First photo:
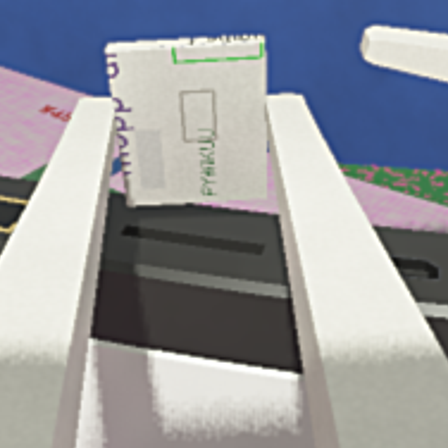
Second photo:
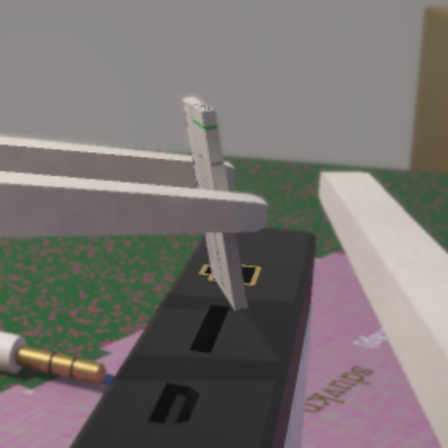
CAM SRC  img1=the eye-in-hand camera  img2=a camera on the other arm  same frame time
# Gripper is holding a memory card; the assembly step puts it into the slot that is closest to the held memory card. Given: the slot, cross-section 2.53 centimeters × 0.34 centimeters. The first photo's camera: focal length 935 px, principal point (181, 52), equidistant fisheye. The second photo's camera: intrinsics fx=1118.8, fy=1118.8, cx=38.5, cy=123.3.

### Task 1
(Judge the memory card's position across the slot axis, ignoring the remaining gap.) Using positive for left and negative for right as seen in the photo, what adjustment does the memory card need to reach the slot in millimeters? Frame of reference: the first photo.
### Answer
+1.0 mm
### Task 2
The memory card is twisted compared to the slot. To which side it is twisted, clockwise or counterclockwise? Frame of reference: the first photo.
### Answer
Counterclockwise
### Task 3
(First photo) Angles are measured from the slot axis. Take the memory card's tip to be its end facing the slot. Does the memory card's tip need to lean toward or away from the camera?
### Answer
It needs to lean toward the camera.
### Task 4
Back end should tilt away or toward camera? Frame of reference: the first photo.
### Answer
away
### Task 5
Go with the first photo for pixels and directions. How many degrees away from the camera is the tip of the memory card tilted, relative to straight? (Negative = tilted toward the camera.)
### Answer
13°
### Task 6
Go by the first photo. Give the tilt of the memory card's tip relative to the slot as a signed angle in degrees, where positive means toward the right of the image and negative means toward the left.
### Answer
+3°
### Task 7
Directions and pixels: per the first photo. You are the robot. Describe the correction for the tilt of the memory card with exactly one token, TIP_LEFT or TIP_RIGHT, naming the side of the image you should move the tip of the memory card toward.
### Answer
TIP_LEFT
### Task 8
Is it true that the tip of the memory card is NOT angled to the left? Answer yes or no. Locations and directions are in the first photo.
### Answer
yes
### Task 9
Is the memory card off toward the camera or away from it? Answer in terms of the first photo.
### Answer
away
